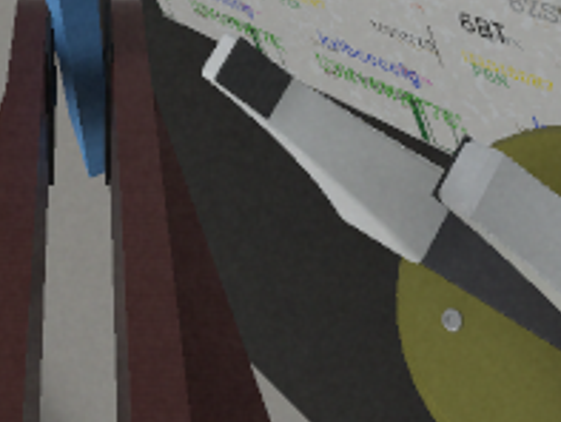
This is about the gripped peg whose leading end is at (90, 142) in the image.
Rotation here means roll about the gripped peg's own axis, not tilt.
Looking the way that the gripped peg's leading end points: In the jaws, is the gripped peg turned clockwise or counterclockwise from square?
counterclockwise
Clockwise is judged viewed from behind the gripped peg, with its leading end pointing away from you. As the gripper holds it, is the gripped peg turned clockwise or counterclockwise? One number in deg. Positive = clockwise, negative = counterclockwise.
-18.2
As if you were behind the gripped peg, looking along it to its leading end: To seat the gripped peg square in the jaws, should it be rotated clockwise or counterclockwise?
clockwise
